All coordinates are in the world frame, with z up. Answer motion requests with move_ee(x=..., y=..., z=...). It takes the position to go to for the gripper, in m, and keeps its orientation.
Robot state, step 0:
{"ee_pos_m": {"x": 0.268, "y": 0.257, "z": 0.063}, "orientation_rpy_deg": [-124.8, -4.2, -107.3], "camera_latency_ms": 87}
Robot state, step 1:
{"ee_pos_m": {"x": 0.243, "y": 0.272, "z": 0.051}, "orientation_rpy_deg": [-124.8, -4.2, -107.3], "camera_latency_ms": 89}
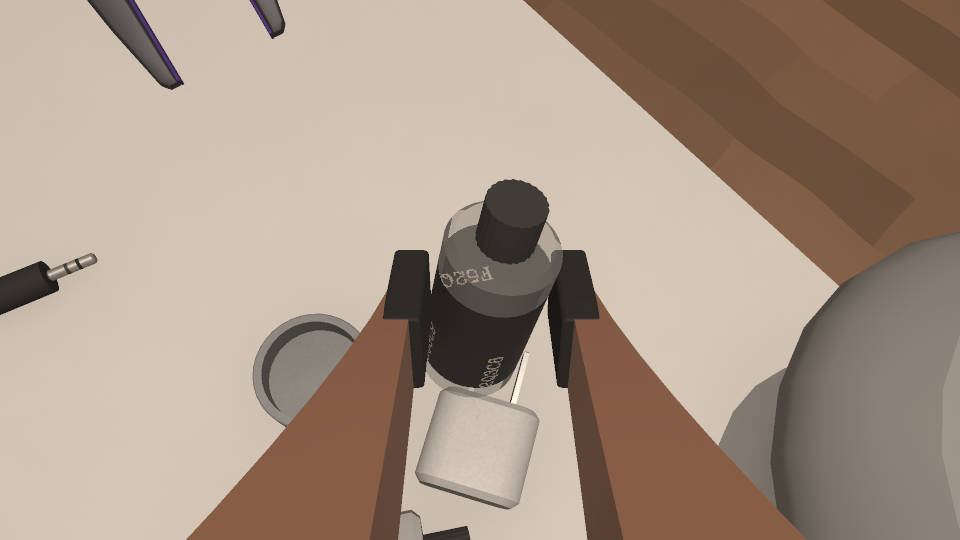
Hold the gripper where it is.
move_ee(x=0.243, y=0.272, z=0.051)

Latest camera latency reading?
89 ms
